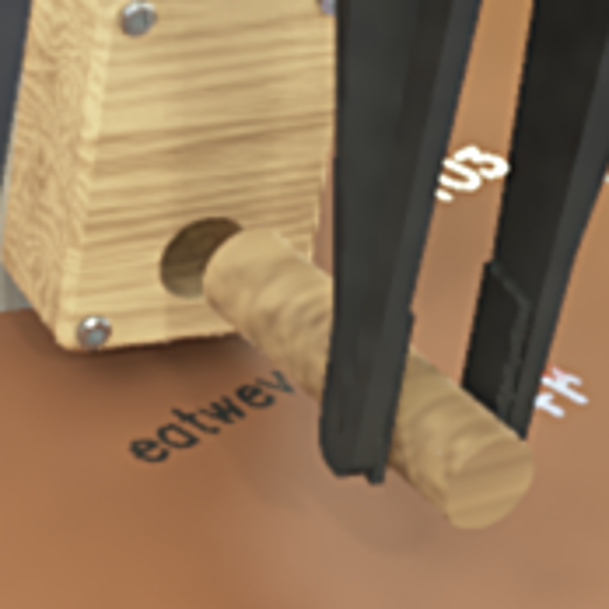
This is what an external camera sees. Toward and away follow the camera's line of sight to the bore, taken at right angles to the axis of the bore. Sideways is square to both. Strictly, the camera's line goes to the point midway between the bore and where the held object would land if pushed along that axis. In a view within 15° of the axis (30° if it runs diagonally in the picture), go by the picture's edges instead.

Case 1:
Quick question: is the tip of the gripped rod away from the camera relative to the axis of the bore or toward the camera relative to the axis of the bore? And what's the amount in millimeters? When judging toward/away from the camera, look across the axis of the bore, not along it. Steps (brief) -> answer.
Tip at [244, 270], bore at [204, 258]
Gap along the axis ≈ 15.2 mm
Pushed straight in, it lands at [204, 222]
Its miss has a component of 28.6 px toward the camera
Scale that way ≈ 4.6 px/mm
Offset = 28.6 / 4.6 = 6.2 mm
Final answer: 6.2 mm toward
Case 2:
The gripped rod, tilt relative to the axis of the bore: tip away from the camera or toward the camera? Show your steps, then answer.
If it were straight, the gripped rod would be seen about 42° from end-on
It's seen about 49° from end-on
Its rear end leans 49 - 42 = 7° away from the camera, so its tip points toward the camera
Final answer: toward
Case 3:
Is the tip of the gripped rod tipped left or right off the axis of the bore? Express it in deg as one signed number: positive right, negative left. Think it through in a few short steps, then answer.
Tip at [244, 270]
50 mm back along its center line: [435, 436]
If it were straight, that would be at [389, 445]
The difference has a component of 41.5 px right
At about 6.75 px/mm, that's 41.5 / 6.75 = 6.1 mm
Its rear end leans asin(6.1 / 50) = 7° that way, so its tip points left
Final answer: -7
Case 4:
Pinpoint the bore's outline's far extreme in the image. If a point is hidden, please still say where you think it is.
[227, 287]
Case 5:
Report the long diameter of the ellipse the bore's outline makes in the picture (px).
99
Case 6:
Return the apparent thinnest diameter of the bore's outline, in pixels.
74
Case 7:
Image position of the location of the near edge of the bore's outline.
[180, 230]
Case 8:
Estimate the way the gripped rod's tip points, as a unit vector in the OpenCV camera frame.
[-0.42, -0.48, 0.77]
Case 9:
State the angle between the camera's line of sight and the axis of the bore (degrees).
42
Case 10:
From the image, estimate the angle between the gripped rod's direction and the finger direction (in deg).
90
